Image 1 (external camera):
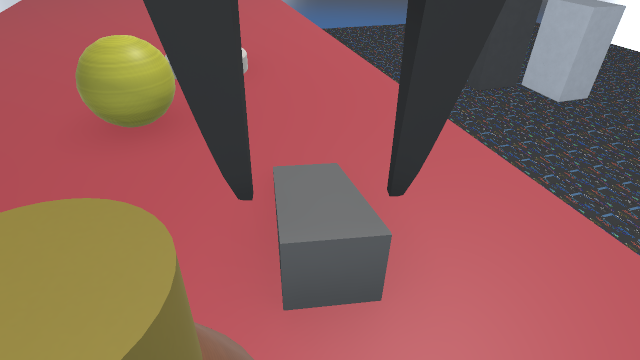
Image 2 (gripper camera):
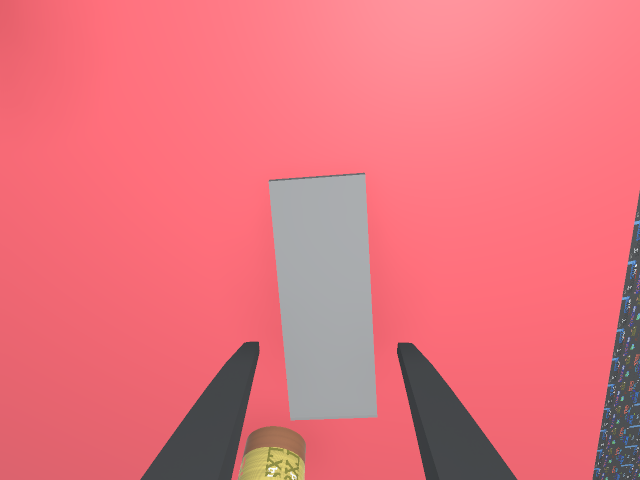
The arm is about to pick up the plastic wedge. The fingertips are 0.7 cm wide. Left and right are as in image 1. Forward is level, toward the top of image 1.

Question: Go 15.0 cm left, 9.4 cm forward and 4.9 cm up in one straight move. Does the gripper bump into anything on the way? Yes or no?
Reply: No
